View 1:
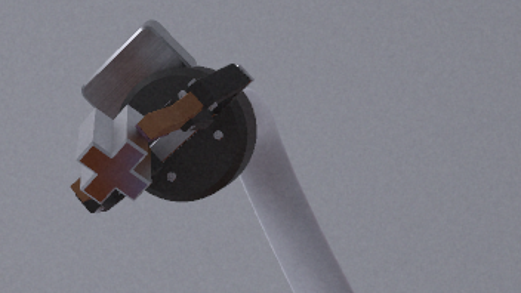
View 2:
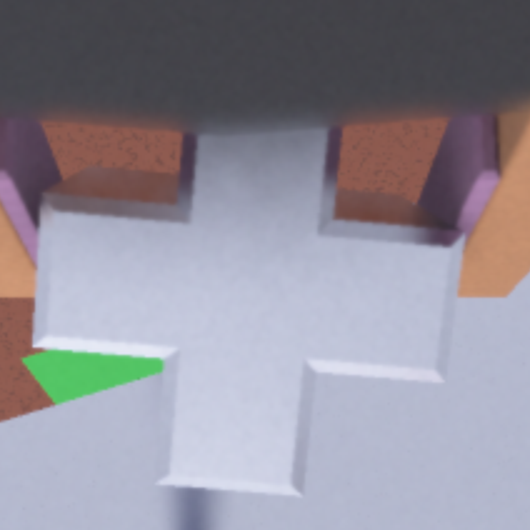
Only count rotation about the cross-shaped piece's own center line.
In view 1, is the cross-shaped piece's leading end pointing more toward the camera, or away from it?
toward
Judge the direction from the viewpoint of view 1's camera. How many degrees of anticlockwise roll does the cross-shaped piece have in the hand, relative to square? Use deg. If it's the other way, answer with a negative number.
5
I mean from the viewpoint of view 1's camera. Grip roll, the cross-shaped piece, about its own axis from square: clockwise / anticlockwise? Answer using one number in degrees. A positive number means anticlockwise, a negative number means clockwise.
5
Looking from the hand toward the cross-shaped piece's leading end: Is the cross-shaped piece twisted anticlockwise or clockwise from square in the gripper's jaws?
clockwise
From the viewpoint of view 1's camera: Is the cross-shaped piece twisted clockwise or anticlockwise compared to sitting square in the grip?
anticlockwise
